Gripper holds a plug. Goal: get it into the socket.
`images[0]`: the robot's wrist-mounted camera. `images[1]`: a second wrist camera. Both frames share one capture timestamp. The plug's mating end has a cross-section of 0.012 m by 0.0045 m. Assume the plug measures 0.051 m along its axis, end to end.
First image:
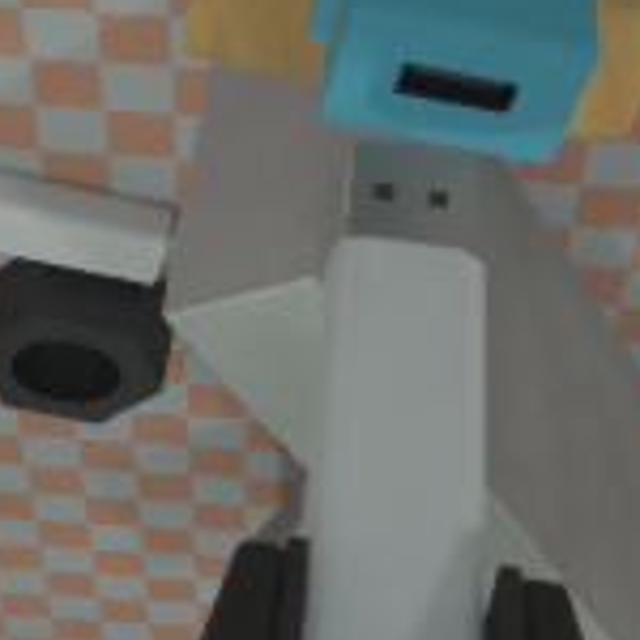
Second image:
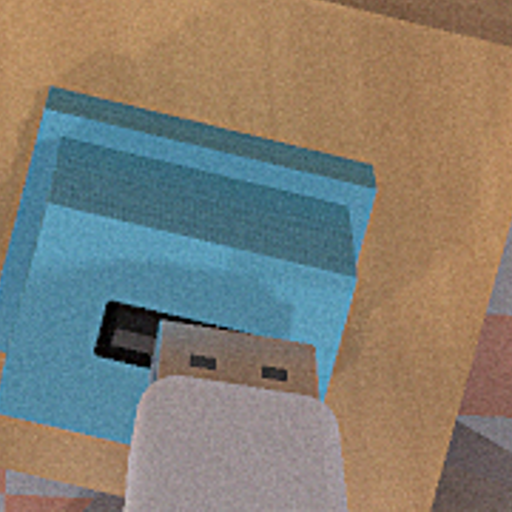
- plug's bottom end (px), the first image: (409,159)
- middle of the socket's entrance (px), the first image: (456,88)
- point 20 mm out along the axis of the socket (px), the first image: (454,261)
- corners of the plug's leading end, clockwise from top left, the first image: (353,137), (473,154), (464,181), (346,165)
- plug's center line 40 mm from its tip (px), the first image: (388,594)
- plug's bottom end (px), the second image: (232,359)
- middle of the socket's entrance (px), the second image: (175,345)
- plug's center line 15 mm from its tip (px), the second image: (233,467)
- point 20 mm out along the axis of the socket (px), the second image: (166,491)
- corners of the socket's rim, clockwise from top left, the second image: (107,299), (258,335), (242,391), (92,355)
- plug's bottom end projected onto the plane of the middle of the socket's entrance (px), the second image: (232,314)
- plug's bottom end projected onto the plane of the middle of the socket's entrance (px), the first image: (412,104)

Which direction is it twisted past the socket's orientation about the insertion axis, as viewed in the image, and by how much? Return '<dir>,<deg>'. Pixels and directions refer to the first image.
counterclockwise,4

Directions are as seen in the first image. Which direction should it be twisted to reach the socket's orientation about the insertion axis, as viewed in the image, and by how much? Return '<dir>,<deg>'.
clockwise,4

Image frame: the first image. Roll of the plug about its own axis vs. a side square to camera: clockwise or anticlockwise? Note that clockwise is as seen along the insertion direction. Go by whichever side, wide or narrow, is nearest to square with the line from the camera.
clockwise

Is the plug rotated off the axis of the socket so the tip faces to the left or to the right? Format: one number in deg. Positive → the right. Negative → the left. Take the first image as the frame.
0

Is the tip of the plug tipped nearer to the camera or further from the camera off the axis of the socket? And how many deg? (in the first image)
nearer, 1°

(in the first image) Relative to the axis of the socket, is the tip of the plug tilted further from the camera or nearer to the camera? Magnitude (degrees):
nearer, 1°

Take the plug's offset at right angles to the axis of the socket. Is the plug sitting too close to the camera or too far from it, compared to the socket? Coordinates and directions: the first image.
Too far

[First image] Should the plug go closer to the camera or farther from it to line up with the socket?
Closer
